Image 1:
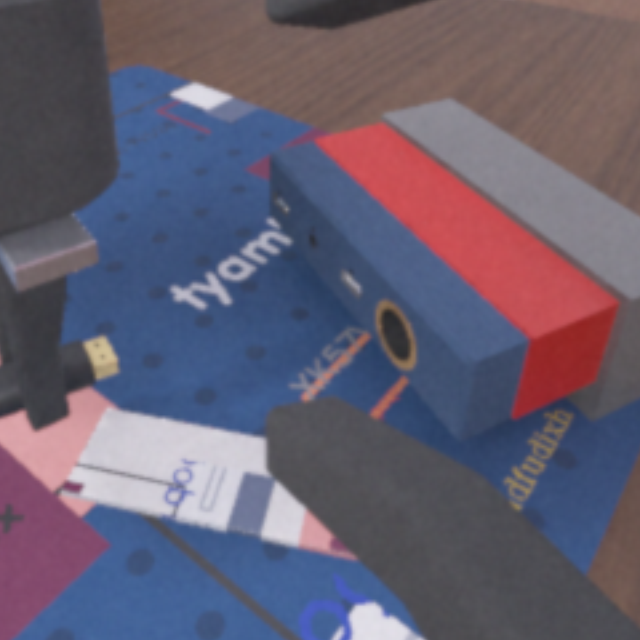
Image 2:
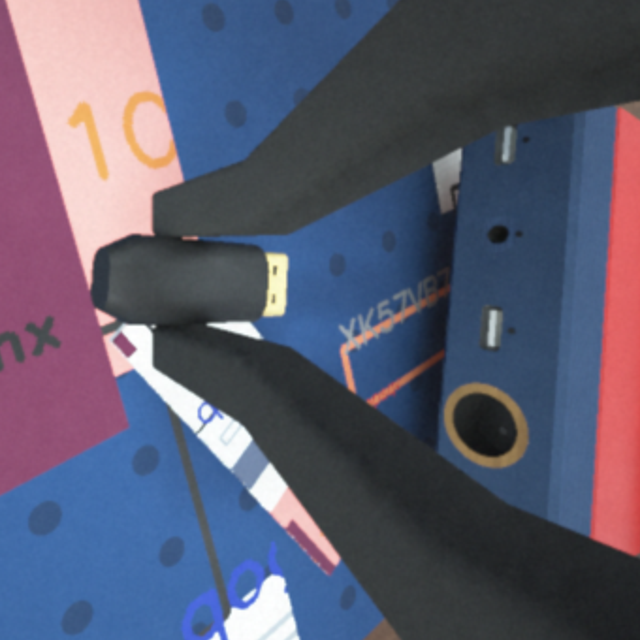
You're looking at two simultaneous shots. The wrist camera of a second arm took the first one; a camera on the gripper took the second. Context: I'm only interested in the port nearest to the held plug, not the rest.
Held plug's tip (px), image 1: (111, 353)
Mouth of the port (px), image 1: (350, 284)
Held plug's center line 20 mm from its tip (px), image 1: (49, 374)
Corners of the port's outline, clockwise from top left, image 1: (341, 266), (361, 288), (360, 301), (340, 279)
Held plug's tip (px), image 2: (277, 283)
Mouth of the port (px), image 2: (490, 328)
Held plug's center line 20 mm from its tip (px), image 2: (204, 281)
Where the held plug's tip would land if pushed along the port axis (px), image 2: (492, 314)
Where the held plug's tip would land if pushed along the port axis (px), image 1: (344, 277)
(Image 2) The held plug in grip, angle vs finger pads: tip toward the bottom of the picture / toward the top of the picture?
Down
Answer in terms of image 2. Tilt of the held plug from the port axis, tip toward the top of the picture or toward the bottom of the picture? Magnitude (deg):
4° up
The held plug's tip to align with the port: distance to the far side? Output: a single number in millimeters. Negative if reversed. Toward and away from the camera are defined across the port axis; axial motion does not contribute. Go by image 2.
+0.1
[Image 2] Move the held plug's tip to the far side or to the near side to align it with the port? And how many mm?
0.1 mm to the far side
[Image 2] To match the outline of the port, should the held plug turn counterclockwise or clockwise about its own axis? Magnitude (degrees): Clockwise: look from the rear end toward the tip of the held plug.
0°
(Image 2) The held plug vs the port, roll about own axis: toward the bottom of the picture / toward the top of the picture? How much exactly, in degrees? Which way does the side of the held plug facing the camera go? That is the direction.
0°
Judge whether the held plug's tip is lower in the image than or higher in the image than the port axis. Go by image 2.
Higher
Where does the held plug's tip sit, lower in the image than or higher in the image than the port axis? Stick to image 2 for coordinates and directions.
Higher
